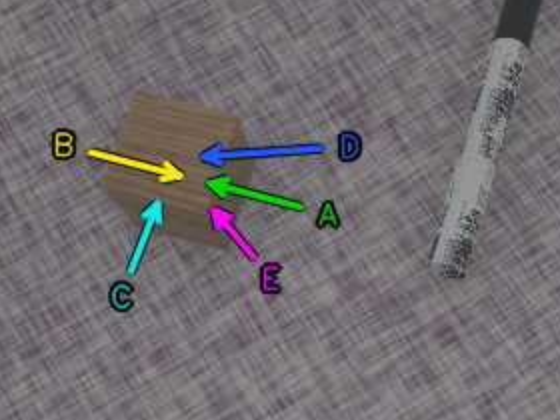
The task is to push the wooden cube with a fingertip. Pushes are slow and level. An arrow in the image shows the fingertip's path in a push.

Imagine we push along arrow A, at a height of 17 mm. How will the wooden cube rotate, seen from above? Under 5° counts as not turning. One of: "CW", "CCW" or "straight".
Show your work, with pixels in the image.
The push goes from [301, 207] to [210, 183].
In the image, it goes mostly left.
The center of mass is at [184, 175].
The push's line passes through the center of mass.
Pushing left, through the center of mass, slides it with almost no turn.
Answer: straight
